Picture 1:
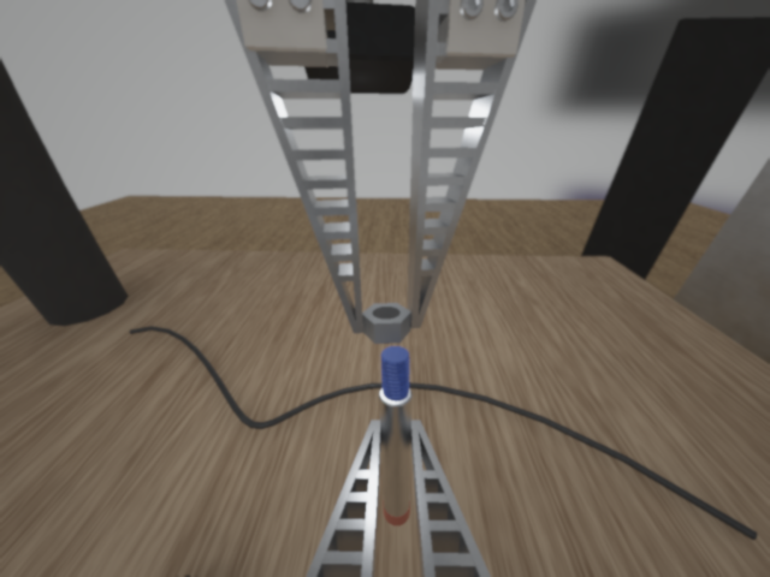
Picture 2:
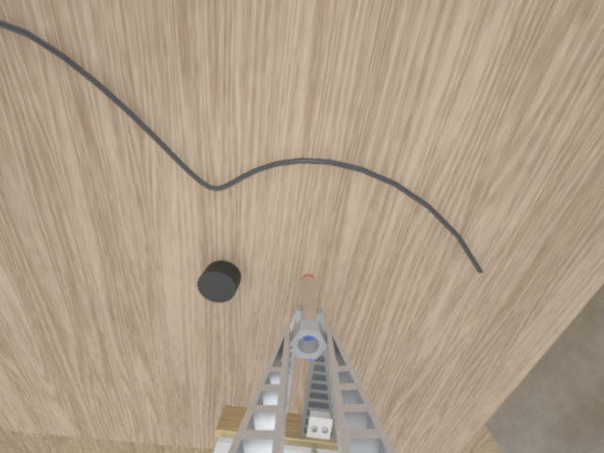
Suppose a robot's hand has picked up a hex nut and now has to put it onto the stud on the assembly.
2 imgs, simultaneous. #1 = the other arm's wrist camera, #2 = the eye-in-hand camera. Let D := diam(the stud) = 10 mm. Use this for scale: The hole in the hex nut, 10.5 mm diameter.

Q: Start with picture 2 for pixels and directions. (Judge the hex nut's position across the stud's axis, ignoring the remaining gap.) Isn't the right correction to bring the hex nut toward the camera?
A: No
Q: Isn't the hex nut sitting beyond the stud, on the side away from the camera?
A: No
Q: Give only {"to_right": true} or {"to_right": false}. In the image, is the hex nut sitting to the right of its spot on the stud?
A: {"to_right": false}
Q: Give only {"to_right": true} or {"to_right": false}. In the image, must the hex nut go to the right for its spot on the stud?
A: {"to_right": true}
